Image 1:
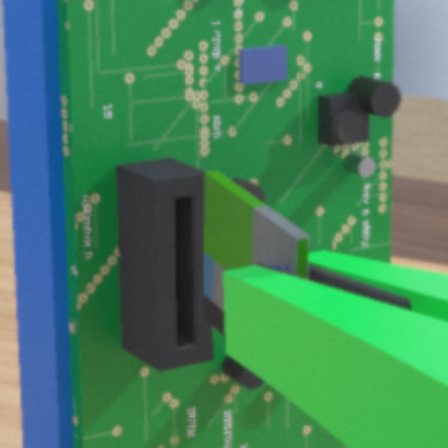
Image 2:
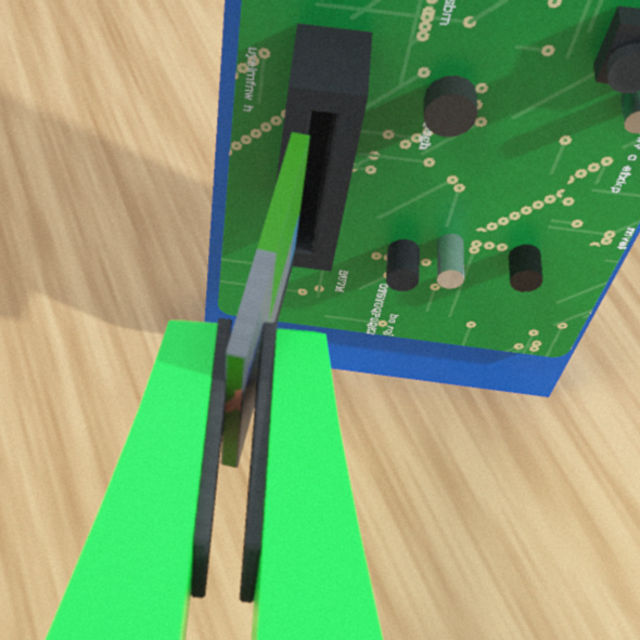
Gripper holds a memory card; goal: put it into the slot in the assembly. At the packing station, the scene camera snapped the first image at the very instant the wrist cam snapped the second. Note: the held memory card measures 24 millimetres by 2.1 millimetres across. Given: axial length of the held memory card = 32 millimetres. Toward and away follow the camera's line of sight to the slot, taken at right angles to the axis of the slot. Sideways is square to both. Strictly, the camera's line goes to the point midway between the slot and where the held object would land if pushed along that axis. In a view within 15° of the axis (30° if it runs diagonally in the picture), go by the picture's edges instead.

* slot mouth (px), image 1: (185, 273)
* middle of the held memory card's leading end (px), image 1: (209, 244)
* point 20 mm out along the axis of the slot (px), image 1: (248, 304)
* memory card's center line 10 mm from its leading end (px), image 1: (236, 266)
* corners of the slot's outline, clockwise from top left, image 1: (174, 199), (192, 196), (195, 344), (177, 348)
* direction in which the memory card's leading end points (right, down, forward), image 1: [-0.45, -0.31, 0.84]
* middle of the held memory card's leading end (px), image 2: (292, 204)
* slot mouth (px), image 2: (311, 187)
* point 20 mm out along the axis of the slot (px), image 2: (300, 293)
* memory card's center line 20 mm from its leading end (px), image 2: (256, 330)
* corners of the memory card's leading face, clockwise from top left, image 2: (292, 131), (310, 134), (292, 267), (277, 264)
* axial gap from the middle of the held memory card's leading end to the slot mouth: 13 mm
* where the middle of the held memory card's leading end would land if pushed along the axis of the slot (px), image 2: (300, 138)
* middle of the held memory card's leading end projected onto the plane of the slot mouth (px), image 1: (170, 226)

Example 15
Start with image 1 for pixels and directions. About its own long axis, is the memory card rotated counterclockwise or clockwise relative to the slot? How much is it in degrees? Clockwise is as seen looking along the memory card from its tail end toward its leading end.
1° counterclockwise

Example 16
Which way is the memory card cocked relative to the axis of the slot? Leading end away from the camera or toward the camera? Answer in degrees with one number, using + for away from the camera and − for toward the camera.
+3

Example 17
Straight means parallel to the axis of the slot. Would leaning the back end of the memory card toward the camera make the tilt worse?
Yes

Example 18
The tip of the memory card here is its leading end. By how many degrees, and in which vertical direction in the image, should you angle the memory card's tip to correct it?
7° down

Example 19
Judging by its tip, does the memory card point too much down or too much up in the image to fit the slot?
up

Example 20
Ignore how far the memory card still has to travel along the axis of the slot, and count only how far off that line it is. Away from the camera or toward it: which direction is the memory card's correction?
Away from the camera.
